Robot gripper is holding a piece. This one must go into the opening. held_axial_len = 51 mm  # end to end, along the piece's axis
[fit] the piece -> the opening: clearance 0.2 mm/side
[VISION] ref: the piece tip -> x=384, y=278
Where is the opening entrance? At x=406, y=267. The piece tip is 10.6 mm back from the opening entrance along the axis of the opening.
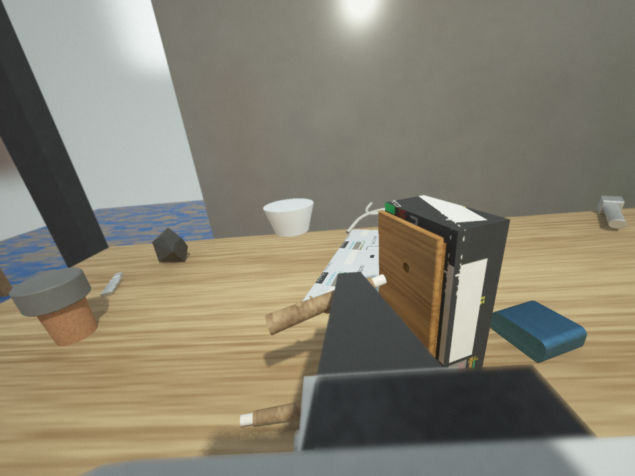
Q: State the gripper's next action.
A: Swing the piece's rear end 7° up in the image and 8° towards the camera, pivoting on its tip. Move the piece 2 mm up in the image and 1 mm towards the camera. Then guide it straight in.
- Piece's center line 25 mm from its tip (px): x=329, y=300
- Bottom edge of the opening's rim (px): x=407, y=272
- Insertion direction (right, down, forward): [0.95, -0.19, 0.24]
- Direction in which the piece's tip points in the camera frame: [0.93, -0.34, 0.13]
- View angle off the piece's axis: 73°
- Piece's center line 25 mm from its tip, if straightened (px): x=328, y=293
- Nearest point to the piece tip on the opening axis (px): x=384, y=273
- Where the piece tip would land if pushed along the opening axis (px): x=405, y=273
